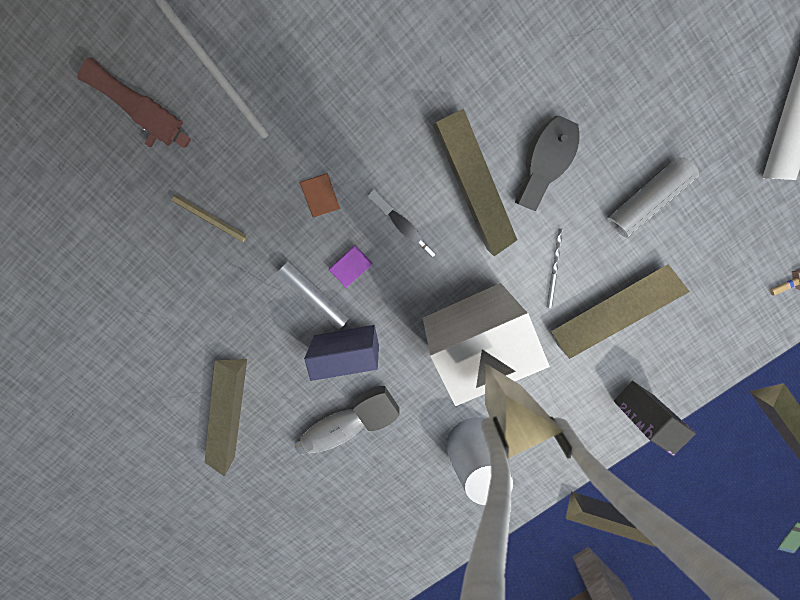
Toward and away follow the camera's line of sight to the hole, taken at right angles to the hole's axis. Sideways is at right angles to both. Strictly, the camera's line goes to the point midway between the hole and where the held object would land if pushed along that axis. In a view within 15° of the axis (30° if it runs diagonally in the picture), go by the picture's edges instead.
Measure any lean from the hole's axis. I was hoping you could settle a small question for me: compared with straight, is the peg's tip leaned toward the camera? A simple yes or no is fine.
No
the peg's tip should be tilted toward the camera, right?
yes
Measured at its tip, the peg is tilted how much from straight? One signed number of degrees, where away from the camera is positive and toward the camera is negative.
+21°
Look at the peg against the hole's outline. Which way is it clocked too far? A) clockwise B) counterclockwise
B
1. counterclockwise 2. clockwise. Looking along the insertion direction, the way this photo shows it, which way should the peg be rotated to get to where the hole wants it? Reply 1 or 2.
2
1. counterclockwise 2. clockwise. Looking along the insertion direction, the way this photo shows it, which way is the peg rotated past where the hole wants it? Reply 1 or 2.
1
